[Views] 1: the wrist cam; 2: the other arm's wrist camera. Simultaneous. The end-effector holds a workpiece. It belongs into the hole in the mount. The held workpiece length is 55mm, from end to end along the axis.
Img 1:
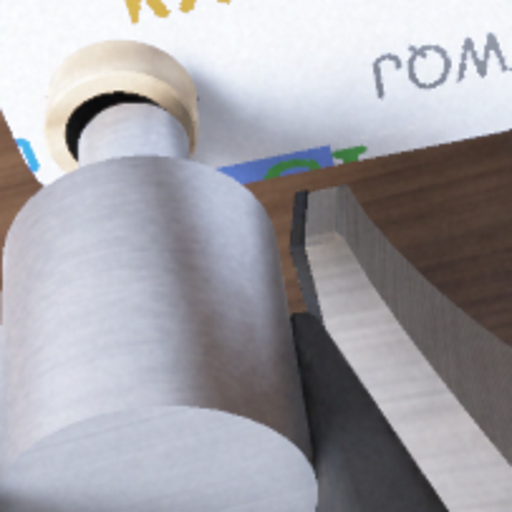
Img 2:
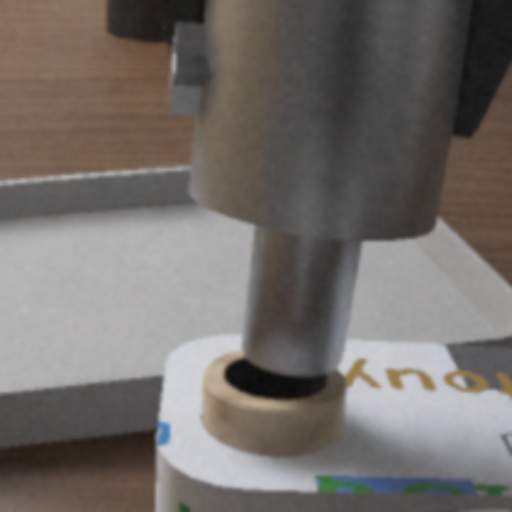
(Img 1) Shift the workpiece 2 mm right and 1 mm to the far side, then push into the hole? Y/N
No. That move goes the wrong way. Tilt the workpiece's tail end 3 degrees left, pivoting on its tip. Move the workpiece 2 mm left and 1 mm to the far side. Then slide it straight in.
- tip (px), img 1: (133, 146)
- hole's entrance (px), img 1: (120, 137)
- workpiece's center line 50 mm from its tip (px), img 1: (154, 465)
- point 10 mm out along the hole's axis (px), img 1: (118, 190)
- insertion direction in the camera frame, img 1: [0.00, -0.78, 0.62]
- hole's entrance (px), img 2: (275, 376)
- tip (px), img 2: (291, 354)
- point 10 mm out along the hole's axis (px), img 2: (280, 307)
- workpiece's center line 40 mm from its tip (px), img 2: (332, 54)
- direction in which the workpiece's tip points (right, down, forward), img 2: [-0.09, 0.89, 0.45]
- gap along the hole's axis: 3 mm
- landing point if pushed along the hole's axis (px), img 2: (289, 374)
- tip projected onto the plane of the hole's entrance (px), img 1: (133, 130)
